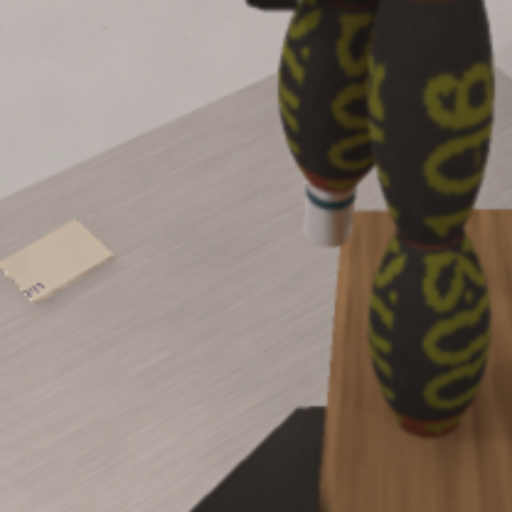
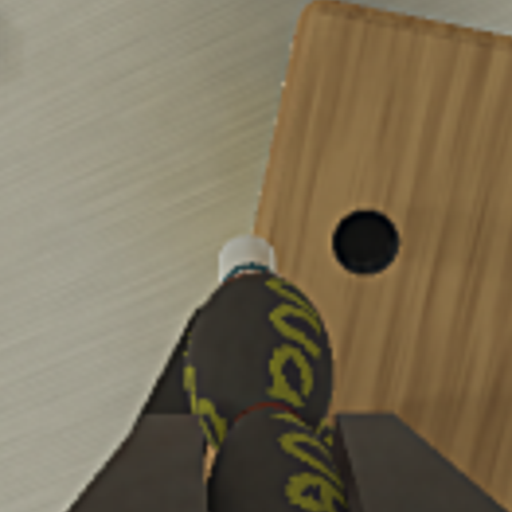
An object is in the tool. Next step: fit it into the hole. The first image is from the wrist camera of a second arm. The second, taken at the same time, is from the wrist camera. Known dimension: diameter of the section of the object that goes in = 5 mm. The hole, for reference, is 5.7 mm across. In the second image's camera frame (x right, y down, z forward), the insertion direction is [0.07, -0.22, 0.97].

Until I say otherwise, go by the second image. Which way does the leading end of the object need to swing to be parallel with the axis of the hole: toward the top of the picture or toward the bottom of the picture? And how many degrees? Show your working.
Leading end at (247,260)
30 mm back along its center line: (267,443)
If it were straight, that would be at (237,316)
The difference has a component of 131.1 px toward the bottom of the picture
At about 13.98 px/mm, that's 131.1 / 13.98 = 9.4 mm
Its rear end leans asin(9.4 / 30) = 18° that way, so its leading end points toward the top of the picture
Final answer: 18° down
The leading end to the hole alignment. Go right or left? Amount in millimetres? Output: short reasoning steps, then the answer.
Leading end at (247,260), hole at (365,242)
Gap along the axis ≈ 9.7 mm
Pushed straight in, it lands at (249,247)
Its miss has a component of 116.3 px left
Scale that way ≈ 10.89 px/mm
Offset = 116.3 / 10.89 = 10.7 mm
Final answer: 10.7 mm right
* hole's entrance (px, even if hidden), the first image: (424,293)
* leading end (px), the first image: (327,230)
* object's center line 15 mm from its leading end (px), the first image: (337,121)
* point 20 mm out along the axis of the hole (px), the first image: (425,127)
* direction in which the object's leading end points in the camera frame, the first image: [-0.13, 0.53, 0.84]
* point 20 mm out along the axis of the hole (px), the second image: (377,271)
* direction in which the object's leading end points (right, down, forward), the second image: [-0.01, -0.52, 0.86]
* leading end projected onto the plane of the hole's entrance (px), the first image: (332,307)
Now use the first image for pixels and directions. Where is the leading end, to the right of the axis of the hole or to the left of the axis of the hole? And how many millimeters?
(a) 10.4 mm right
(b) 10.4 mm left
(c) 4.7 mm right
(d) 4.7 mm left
b
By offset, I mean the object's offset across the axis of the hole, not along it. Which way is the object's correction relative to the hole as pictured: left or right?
Right
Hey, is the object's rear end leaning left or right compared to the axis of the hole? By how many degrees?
7° right
